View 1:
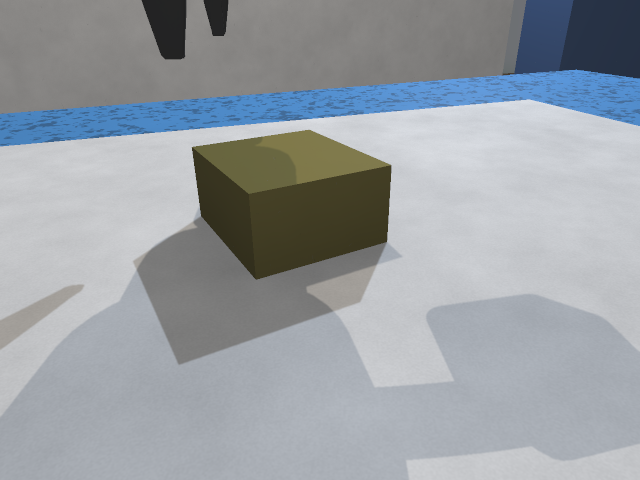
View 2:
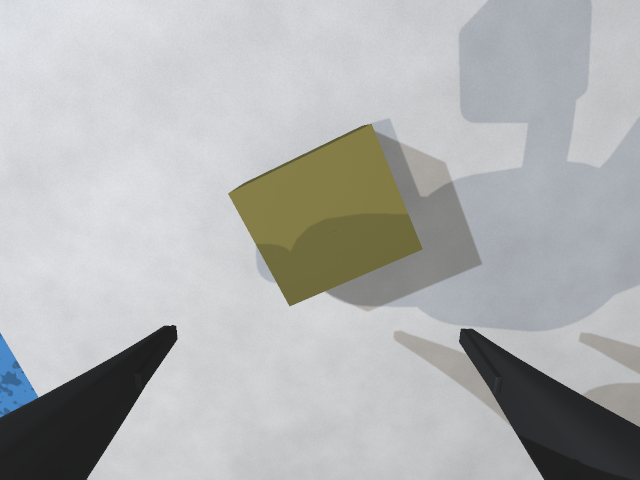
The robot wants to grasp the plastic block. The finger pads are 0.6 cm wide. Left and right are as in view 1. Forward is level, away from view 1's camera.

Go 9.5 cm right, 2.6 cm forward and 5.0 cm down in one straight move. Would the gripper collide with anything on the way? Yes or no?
No
